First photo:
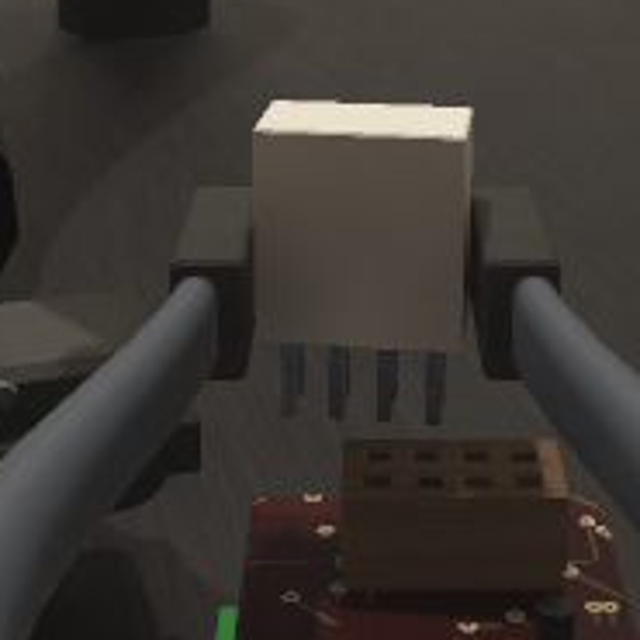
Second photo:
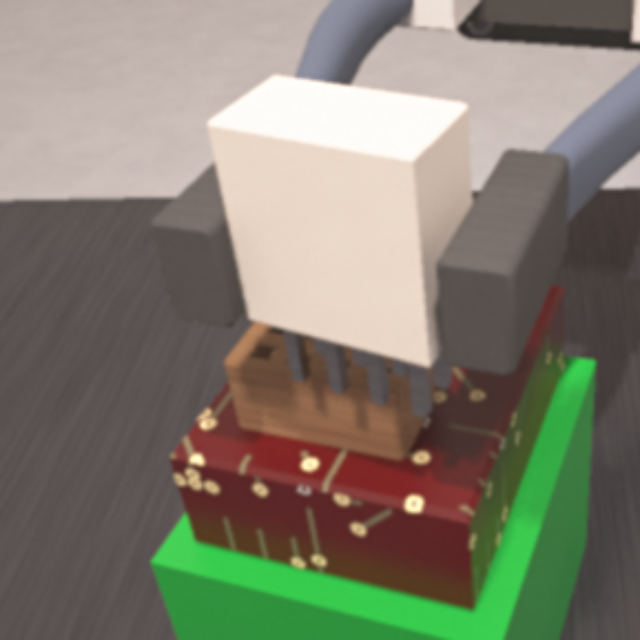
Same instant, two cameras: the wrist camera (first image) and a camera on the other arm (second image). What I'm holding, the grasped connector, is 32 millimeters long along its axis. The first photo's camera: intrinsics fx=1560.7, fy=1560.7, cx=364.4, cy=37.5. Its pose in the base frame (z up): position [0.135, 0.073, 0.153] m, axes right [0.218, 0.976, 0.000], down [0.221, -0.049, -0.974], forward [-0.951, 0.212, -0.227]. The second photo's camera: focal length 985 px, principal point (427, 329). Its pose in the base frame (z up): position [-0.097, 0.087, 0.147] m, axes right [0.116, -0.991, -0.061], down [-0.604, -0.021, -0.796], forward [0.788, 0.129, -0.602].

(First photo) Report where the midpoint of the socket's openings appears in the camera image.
(452, 467)

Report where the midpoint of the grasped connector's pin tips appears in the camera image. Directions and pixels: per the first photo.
(364, 406)

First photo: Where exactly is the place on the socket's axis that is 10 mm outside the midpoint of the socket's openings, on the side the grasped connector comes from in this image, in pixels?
(453, 377)

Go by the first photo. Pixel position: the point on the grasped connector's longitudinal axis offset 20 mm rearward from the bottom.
(364, 229)

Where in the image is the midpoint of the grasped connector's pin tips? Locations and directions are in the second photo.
(371, 380)

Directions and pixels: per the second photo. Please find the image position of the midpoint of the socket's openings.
(328, 348)

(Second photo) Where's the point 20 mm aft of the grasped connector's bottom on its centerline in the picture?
(351, 225)

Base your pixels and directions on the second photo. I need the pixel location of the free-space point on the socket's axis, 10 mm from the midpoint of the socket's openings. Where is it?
(317, 279)

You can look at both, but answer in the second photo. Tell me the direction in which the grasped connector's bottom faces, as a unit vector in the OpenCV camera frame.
[0.06, 0.80, 0.60]

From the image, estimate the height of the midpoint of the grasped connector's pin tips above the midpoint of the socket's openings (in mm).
3.0 mm

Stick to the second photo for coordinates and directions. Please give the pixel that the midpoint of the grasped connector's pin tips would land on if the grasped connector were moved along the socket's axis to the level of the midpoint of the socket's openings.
(374, 400)

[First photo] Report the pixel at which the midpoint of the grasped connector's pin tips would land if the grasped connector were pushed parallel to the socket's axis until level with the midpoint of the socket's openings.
(364, 432)

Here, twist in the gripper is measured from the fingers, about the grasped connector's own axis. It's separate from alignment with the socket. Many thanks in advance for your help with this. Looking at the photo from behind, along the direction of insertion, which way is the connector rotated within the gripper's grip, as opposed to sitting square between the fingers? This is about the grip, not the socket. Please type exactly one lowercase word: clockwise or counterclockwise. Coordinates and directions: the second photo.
clockwise

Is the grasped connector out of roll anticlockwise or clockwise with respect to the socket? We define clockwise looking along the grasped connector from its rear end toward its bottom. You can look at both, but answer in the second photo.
clockwise

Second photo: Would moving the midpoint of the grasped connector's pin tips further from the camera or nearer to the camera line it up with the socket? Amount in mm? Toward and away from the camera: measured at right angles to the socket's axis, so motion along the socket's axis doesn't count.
further, 10.9 mm

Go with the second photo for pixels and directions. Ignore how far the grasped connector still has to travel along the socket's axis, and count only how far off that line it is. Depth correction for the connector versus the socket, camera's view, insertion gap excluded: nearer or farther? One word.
farther
